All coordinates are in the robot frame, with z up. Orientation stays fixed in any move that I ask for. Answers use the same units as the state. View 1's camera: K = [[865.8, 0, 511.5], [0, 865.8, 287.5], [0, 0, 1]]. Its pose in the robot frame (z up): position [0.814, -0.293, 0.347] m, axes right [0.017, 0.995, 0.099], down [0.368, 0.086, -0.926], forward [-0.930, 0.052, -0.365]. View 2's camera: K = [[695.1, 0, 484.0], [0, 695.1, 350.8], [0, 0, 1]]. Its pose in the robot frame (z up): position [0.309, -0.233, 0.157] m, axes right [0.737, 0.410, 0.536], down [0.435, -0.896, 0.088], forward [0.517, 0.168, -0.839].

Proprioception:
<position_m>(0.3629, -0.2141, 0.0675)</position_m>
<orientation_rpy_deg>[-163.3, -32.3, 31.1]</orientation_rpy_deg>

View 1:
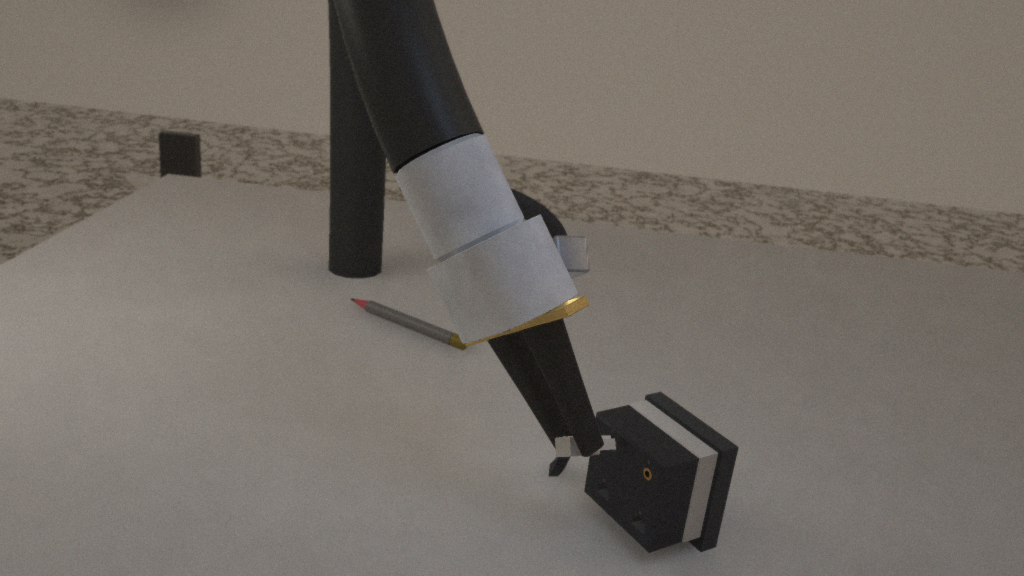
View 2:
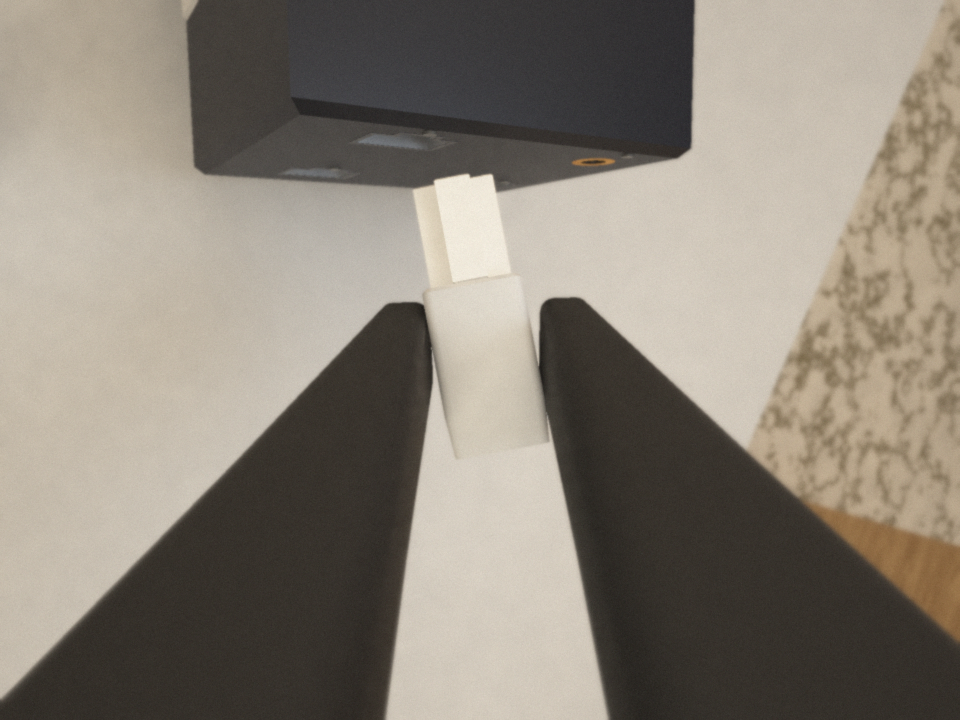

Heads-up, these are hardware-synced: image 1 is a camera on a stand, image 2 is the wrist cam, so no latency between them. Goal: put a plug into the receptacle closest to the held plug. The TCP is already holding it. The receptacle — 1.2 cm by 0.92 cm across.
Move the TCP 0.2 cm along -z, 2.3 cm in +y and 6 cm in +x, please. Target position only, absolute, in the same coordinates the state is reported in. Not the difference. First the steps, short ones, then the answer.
Now at (0.3629, -0.2141, 0.0675)
Move by (0.0600, 0.0230, -0.0020)
x: 0.3629 + 0.0600 = 0.4229
y: -0.2141 + 0.0230 = -0.1911
z: 0.0675 - 0.0020 = 0.0655
Answer: (0.4229, -0.1911, 0.0655)
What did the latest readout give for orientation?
[-163.3, -32.3, 31.1]
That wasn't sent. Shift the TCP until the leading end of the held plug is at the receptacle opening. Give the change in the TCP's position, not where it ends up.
(-0.0086, 0.0027, -0.0042)
